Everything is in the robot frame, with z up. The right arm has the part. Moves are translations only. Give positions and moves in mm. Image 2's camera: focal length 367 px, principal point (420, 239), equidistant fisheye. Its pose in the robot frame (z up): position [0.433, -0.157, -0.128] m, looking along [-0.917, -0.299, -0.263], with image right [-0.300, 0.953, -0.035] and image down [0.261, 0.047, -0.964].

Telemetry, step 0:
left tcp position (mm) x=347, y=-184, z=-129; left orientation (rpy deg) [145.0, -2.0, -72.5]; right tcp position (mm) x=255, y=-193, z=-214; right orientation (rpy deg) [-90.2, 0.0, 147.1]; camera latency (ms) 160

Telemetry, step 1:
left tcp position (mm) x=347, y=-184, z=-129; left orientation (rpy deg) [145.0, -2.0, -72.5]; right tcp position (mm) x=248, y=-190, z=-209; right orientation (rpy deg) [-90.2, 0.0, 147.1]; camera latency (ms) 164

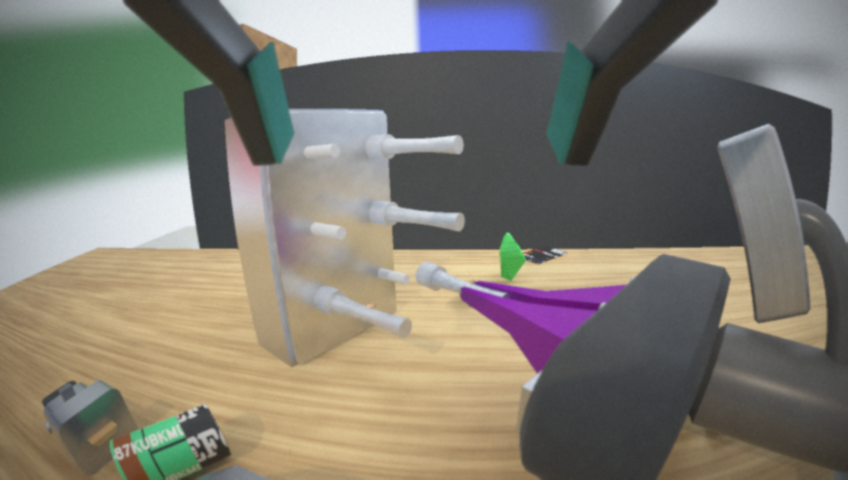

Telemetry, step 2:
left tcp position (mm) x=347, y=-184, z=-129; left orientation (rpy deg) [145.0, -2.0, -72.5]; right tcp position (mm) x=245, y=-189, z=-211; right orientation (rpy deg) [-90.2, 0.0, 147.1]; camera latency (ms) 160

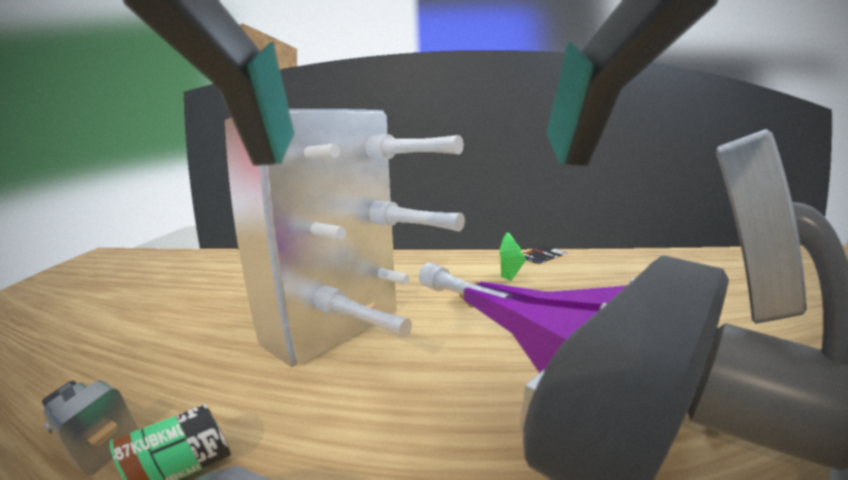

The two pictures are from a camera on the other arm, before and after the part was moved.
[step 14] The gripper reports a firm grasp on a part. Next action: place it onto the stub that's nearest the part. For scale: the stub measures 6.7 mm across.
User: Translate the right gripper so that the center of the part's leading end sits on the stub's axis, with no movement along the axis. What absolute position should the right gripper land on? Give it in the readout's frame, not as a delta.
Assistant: x=250, y=-191, z=-216
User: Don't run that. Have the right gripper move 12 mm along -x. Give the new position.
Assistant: x=233, y=-189, z=-211
